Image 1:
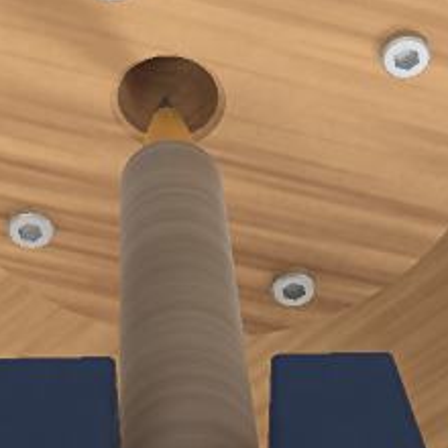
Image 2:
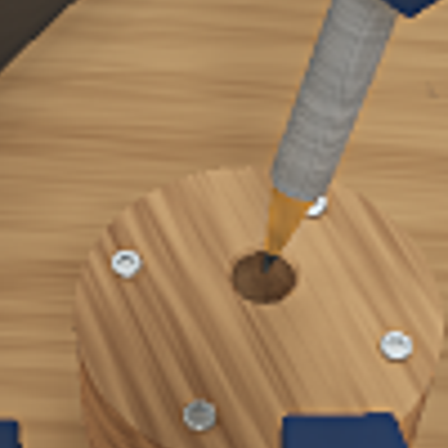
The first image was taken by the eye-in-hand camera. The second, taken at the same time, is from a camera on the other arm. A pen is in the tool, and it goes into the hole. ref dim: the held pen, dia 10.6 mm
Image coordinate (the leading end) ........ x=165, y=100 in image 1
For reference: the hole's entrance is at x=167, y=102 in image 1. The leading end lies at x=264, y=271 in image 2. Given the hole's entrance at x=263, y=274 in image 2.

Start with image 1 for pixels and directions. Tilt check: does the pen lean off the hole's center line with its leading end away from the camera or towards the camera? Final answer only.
away
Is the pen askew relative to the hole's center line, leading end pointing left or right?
left
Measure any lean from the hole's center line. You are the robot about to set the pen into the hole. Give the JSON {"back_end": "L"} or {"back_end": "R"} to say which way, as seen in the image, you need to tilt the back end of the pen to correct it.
{"back_end": "L"}
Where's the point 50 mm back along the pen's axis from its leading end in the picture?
x=179, y=314
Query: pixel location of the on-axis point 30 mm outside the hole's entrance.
x=167, y=274
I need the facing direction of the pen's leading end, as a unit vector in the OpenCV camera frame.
[-0.06, -0.46, 0.89]
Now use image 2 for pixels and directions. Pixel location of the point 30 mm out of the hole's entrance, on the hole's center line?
x=274, y=168
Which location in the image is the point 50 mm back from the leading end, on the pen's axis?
x=345, y=59
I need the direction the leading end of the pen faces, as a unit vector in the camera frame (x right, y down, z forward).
[-0.21, 0.65, 0.73]
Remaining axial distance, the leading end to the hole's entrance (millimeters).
0 mm
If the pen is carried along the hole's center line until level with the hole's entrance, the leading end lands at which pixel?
x=264, y=272
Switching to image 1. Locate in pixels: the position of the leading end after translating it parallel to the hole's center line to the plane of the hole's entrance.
x=165, y=99
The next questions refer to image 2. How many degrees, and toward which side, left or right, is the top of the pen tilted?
11 degrees, right
